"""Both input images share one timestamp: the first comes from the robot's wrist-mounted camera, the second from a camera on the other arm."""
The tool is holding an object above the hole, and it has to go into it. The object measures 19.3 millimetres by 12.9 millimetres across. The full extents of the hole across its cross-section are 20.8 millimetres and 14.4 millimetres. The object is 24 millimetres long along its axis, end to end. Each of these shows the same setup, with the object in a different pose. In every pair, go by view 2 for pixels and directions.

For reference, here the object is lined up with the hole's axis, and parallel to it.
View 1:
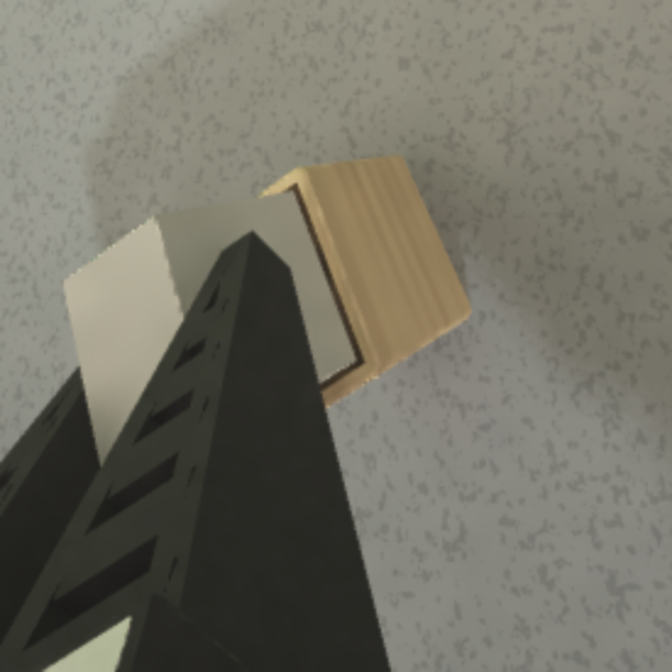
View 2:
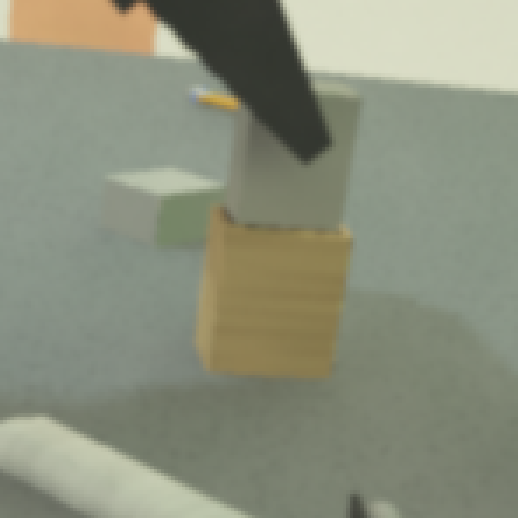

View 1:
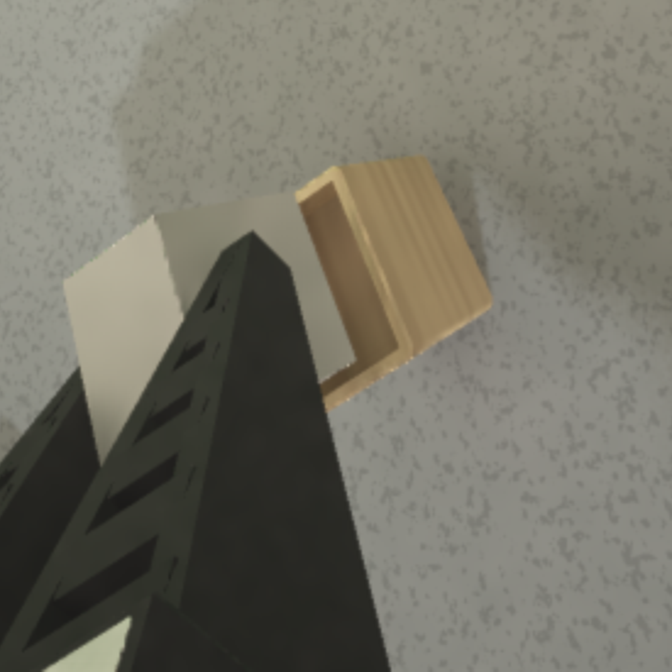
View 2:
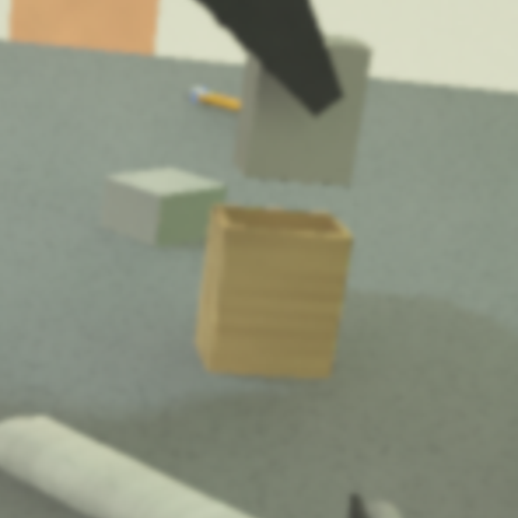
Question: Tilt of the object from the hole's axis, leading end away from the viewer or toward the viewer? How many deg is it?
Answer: 0°

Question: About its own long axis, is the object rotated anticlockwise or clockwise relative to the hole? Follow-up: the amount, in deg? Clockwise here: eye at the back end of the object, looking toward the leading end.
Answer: 0°

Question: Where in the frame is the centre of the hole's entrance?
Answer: (281, 219)

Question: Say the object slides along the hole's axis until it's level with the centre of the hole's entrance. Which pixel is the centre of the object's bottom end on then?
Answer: (283, 219)

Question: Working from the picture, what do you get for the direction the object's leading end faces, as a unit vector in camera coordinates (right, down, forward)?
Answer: [-0.11, 0.91, 0.40]
